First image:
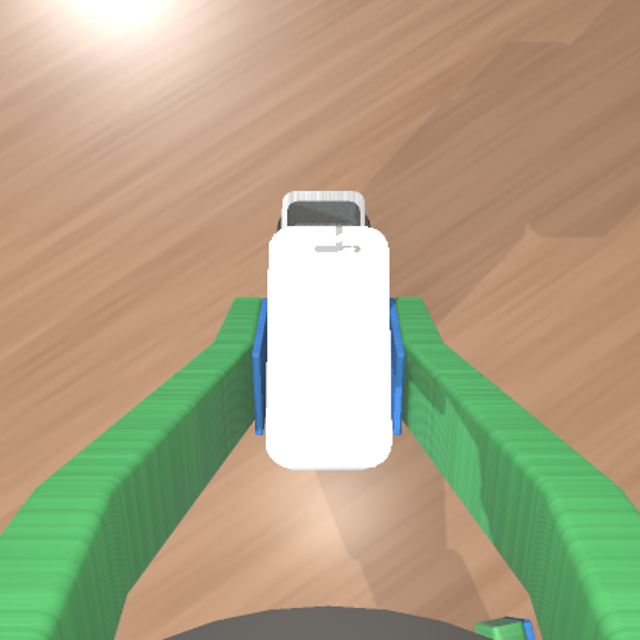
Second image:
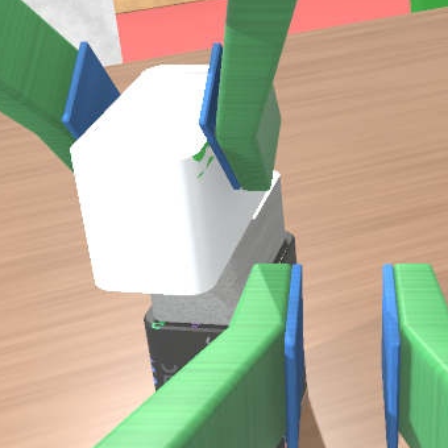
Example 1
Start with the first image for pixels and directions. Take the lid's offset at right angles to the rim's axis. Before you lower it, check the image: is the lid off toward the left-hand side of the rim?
No

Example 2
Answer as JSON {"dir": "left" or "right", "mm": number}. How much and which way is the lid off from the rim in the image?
{"dir": "right", "mm": 1.0}

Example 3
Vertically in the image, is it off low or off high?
Low

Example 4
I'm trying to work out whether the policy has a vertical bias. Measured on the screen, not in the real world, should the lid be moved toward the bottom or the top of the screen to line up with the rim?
Top
